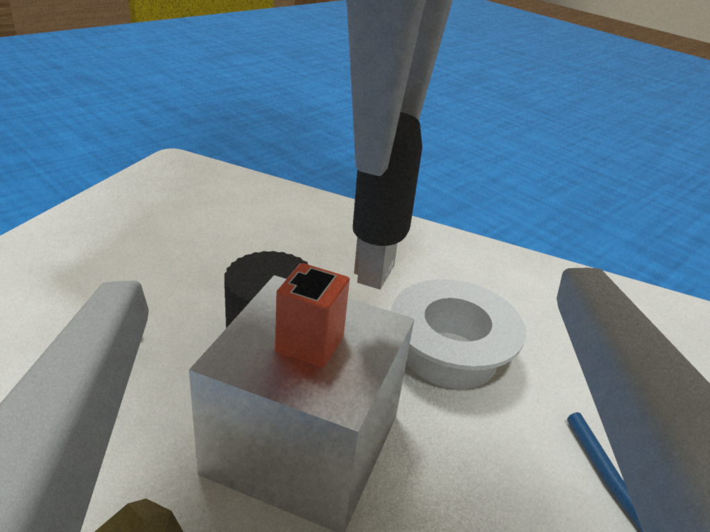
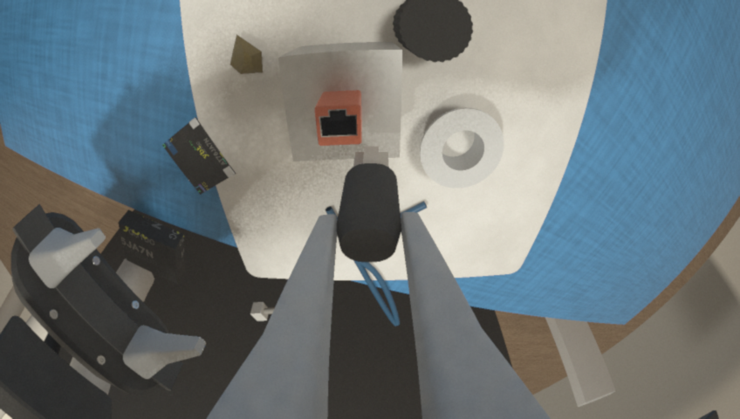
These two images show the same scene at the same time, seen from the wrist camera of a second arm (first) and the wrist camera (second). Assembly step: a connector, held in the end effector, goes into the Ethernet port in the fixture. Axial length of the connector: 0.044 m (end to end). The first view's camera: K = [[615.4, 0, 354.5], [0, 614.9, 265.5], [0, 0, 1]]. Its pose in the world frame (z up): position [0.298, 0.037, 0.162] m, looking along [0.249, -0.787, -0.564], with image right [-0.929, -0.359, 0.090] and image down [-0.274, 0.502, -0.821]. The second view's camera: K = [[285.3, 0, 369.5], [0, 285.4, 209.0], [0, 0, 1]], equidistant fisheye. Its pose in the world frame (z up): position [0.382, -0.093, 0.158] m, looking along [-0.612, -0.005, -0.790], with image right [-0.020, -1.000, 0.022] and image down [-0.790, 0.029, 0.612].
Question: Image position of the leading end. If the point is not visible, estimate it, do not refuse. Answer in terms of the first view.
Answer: (376, 274)
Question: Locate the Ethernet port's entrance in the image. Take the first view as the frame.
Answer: (313, 283)
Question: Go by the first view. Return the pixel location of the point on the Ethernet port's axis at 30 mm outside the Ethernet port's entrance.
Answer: (320, 181)
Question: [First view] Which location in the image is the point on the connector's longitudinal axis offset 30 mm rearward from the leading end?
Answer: (387, 177)
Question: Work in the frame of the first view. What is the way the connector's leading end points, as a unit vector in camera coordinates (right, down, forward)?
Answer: [-0.07, 0.80, 0.60]
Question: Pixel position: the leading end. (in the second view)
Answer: (371, 159)
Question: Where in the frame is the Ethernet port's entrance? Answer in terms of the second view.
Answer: (338, 125)
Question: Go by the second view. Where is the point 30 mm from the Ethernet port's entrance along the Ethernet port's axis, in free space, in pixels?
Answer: (329, 168)
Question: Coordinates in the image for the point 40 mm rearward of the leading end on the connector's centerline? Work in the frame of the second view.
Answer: (368, 235)
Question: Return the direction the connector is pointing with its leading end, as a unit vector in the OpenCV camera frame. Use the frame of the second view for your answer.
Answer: [0.03, -0.61, 0.79]
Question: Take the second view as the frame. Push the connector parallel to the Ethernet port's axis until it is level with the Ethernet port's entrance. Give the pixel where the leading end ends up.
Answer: (371, 159)
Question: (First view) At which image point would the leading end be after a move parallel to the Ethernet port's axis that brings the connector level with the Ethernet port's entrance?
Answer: (375, 276)
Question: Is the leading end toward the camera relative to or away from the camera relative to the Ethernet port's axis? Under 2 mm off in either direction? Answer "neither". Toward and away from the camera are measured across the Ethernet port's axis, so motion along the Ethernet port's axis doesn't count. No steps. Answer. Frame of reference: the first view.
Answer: away
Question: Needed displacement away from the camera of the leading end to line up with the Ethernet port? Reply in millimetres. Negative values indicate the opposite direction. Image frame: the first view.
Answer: -6.4
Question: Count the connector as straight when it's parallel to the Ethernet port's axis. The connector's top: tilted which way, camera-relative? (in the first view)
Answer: Toward the camera.
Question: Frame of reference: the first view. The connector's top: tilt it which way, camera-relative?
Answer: Away from the camera.
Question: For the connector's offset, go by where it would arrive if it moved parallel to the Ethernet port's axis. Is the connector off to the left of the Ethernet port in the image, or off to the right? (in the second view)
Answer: It's off to the right.
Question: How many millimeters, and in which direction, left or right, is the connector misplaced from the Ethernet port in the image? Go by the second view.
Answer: 12.4 mm, right
